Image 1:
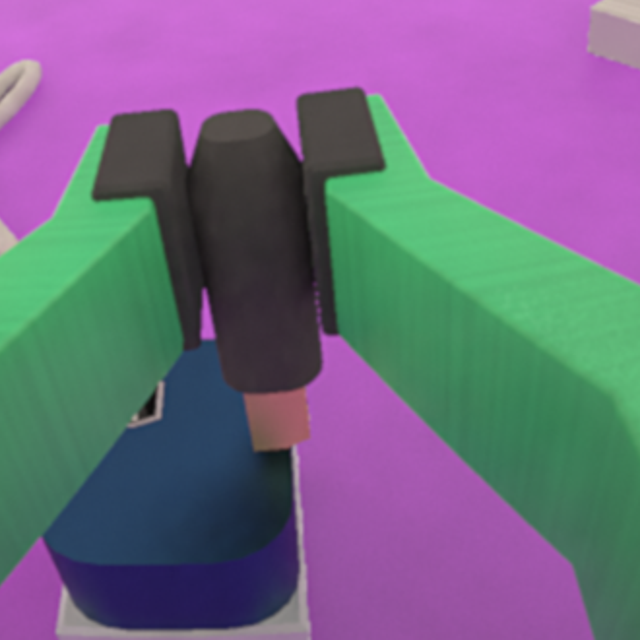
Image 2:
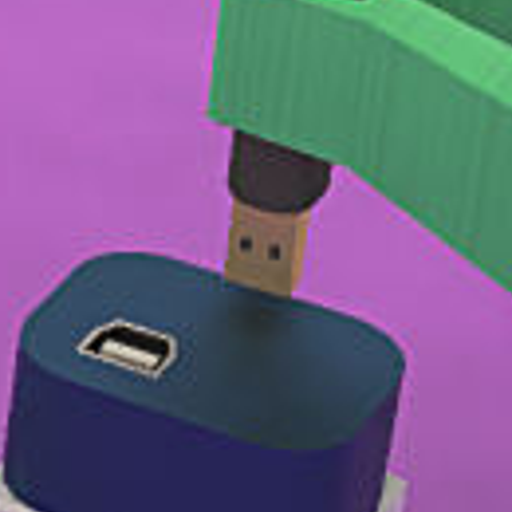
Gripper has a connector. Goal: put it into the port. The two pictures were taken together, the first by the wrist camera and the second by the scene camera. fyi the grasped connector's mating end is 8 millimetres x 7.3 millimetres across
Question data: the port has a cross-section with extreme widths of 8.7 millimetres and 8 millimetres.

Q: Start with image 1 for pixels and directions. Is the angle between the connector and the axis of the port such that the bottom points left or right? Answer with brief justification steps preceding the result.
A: Bottom at (281, 426)
30 mm back along its center line: (255, 253)
If it were straight, that would be at (264, 255)
The difference has a component of 7.9 px left
At about 8.96 px/mm, that's 7.9 / 8.96 = 0.9 mm
Its back end leans asin(0.9 / 30) = 2° that way, so its bottom points right
Answer: Right
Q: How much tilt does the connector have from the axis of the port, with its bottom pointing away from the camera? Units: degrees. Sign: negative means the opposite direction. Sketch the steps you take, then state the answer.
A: If it were straight, the connector would be seen about 40° from end-on
It's seen about 41° from end-on
Its back end leans 41 - 40 = 1° farther from the camera, so its bottom points closer to the camera
Answer: -1
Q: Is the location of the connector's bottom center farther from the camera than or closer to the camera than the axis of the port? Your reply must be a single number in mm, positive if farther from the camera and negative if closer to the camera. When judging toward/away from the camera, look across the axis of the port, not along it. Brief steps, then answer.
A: Image 1: bottom at (281, 426), port at (129, 401)
Image 2: bottom at (266, 275), port at (131, 347)
Let g be the gap along the axis, d the offset away from image 1's camera, and s the offset to the right in image 1
s ≈ 19.7 mm
In image 1 it looks -8.4 mm out along the axis: 0.68 g + 0.72 d - 0.08 s = -8.4
In image 2 it looks 14.3 mm across the axis (right is positive): -0.99 d + 0.16 s = 14.3
Solving: g = 1.9 mm, d = -11.3 mm
Answer: -11.3
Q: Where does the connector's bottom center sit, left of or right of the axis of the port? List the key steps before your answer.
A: Bottom at (281, 426), port at (129, 401)
Gap along the axis ≈ 2.1 mm
Pushed straight in, it lands at (282, 436)
Its miss has a component of 144.2 px right
Scale that way ≈ 7.32 px/mm
Offset = 144.2 / 7.32 = 19.7 mm
Answer: Right
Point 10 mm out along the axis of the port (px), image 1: (117, 353)
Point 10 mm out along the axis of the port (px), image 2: (142, 272)
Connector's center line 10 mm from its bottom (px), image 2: (275, 203)
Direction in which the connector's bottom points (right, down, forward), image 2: [-0.01, 0.90, 0.44]
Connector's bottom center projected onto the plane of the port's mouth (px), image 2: (264, 291)
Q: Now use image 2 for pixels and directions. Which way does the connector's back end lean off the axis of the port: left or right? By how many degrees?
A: 2 deg left
